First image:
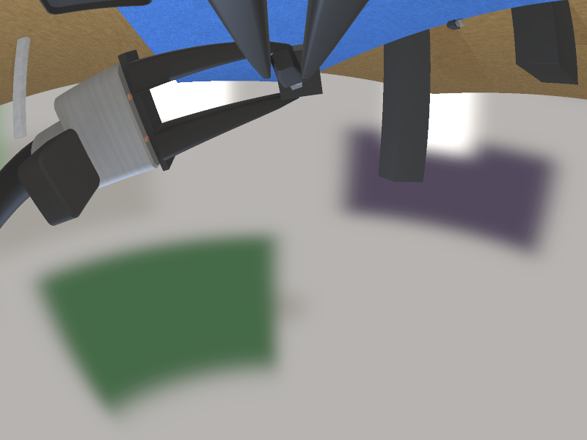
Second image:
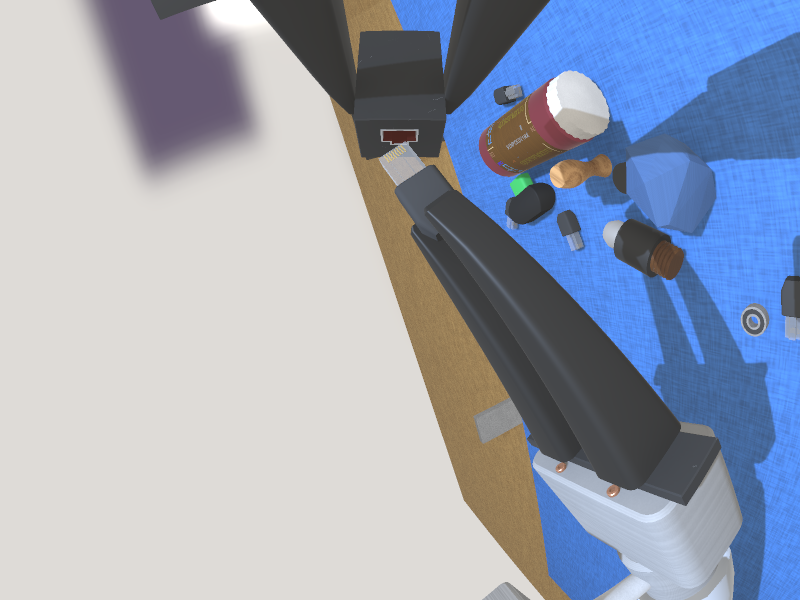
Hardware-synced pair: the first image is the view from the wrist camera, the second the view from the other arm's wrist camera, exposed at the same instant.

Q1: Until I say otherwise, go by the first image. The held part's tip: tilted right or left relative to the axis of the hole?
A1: right

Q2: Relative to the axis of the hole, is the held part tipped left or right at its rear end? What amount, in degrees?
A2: left, 11 degrees

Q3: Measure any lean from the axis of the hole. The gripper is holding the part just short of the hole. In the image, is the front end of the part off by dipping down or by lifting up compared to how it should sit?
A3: down

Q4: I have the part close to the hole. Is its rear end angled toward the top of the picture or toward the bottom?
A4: Top

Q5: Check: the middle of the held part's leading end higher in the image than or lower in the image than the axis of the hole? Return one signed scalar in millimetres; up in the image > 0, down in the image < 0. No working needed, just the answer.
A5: -2.0

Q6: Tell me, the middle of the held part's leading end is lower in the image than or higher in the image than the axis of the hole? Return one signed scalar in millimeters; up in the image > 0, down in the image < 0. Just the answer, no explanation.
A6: -2.0

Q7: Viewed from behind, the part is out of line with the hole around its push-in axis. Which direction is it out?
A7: Counterclockwise
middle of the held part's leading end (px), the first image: [294, 80]
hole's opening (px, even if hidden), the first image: [293, 75]
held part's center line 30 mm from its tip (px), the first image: [285, 63]
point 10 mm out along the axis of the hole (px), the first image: [294, 78]
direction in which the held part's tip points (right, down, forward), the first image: [0.17, -0.19, 0.97]
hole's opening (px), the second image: [399, 135]
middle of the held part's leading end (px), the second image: [393, 153]
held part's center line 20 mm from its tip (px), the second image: [424, 193]
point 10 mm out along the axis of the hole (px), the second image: [399, 158]
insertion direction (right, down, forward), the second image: [0.00, -0.99, 0.12]
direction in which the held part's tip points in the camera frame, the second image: [-0.52, -0.83, 0.22]
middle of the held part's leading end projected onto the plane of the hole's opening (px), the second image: [393, 135]
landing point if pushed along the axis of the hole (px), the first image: [294, 78]
